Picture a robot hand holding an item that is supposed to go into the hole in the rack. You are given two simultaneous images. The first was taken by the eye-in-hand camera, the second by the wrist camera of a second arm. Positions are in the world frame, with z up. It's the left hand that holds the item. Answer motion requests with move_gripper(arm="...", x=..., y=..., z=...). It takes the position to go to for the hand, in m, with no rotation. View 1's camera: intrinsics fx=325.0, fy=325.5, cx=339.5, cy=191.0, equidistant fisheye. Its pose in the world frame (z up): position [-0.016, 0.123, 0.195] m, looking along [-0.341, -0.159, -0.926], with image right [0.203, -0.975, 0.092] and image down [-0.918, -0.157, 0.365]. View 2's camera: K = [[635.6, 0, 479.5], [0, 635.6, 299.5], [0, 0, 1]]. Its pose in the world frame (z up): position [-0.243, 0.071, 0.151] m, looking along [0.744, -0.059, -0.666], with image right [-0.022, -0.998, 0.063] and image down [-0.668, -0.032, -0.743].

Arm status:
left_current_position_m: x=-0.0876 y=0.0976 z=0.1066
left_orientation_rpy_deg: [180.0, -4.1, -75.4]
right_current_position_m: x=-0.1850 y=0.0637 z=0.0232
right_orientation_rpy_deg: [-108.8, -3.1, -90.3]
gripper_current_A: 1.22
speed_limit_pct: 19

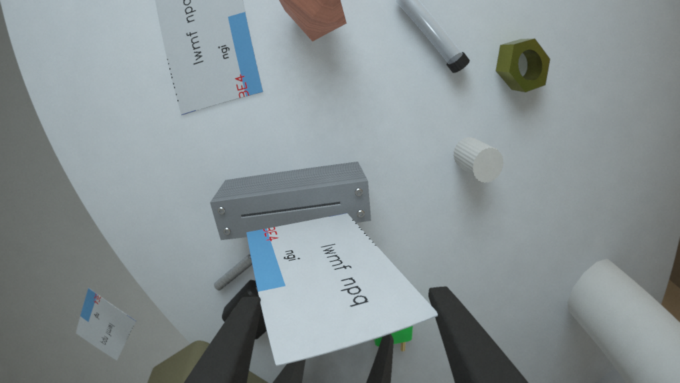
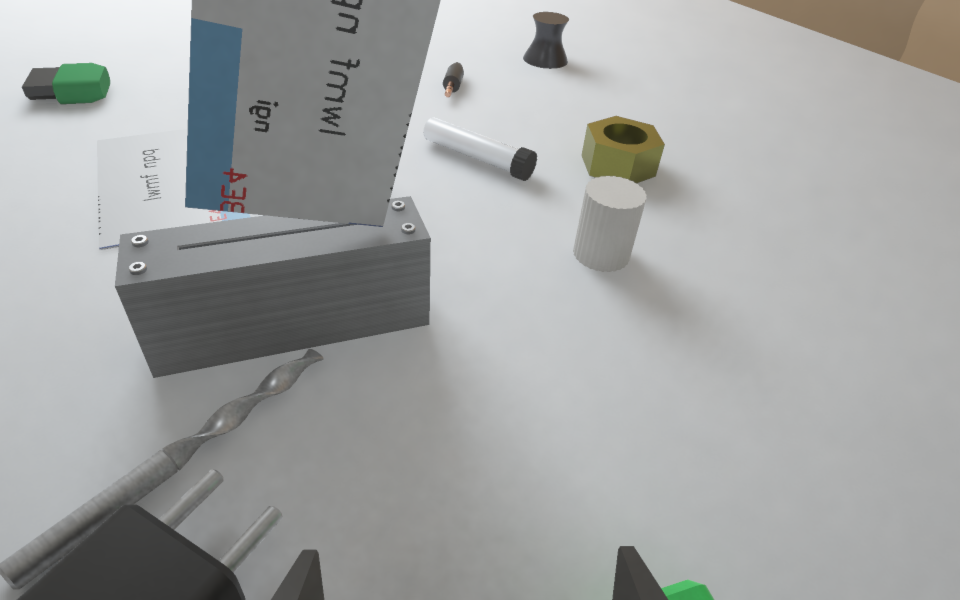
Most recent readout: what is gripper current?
1.22 A

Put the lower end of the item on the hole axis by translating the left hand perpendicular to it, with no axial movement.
move_gripper(arm="left", x=-0.0847, y=0.1028, z=0.1066)
